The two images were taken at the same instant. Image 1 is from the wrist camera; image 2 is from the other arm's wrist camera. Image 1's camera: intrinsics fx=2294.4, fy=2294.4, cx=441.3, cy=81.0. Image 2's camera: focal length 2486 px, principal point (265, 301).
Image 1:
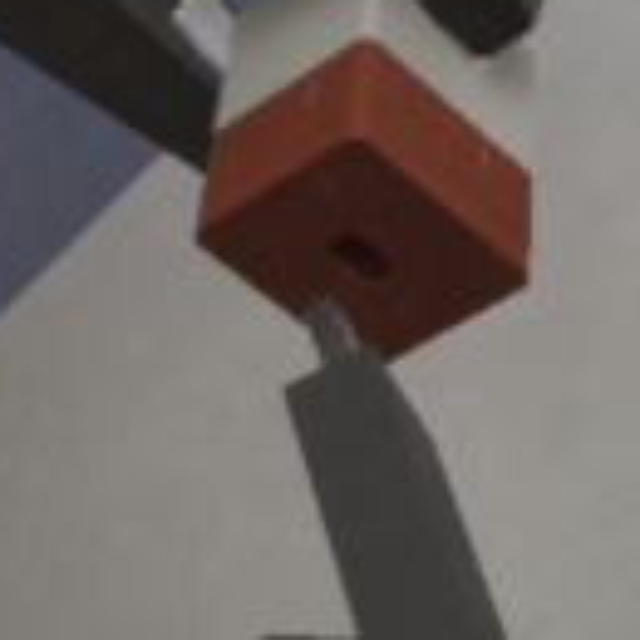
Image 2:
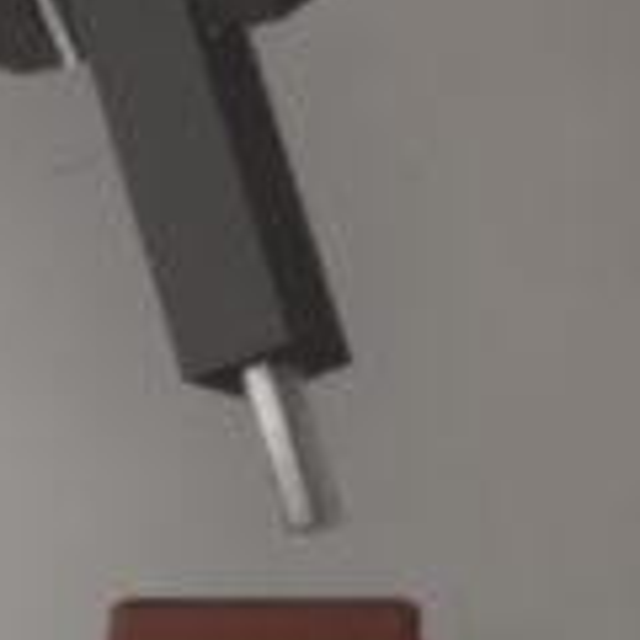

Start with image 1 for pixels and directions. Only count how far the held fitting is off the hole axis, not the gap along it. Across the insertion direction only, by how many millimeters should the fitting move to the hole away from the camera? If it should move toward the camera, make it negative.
-2 mm

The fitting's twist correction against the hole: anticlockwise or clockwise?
The twist correction is anticlockwise.

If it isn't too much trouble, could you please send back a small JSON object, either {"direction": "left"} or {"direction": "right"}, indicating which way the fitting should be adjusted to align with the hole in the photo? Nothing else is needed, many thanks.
{"direction": "right"}

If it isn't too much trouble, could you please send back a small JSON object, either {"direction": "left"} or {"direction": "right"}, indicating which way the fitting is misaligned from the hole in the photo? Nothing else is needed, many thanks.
{"direction": "left"}

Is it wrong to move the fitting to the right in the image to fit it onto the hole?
No

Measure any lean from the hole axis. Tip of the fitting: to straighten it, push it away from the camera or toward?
Toward

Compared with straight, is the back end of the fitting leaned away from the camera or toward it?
Toward the camera

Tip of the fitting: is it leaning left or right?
Left.

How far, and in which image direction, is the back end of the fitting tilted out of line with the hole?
17.9° to the right

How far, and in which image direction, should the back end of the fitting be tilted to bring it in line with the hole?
17.9° to the left
